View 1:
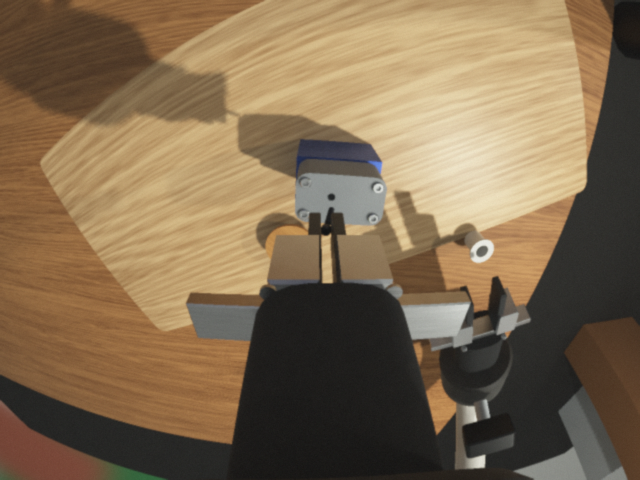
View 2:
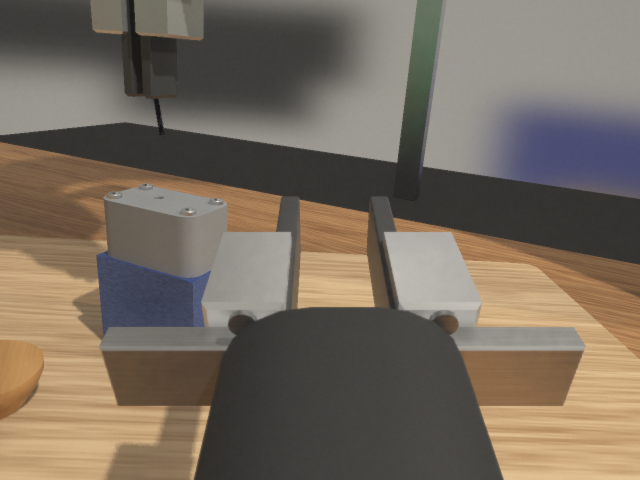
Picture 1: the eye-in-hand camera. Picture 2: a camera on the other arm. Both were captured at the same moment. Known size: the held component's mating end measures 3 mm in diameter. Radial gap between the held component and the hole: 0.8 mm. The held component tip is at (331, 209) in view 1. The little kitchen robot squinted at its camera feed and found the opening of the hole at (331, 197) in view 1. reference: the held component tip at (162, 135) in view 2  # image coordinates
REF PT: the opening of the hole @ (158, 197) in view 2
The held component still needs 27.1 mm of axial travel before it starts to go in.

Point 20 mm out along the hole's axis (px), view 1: (332, 213)
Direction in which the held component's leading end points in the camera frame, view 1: [0.16, -0.52, 0.84]
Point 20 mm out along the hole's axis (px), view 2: (156, 153)
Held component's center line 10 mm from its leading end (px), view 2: (158, 112)
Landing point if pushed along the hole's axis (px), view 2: (164, 194)
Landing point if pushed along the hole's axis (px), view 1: (329, 188)
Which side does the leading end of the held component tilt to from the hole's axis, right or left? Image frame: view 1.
Right
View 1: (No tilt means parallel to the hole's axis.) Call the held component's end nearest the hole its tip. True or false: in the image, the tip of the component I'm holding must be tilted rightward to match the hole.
False
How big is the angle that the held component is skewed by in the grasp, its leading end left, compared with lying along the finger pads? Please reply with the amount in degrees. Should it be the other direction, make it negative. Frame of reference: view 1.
-9
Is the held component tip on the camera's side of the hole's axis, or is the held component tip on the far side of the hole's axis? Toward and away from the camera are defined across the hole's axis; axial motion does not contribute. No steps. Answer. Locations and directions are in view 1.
Camera's side
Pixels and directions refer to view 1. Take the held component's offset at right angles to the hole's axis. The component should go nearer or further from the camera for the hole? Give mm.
Further, 5.6 mm.
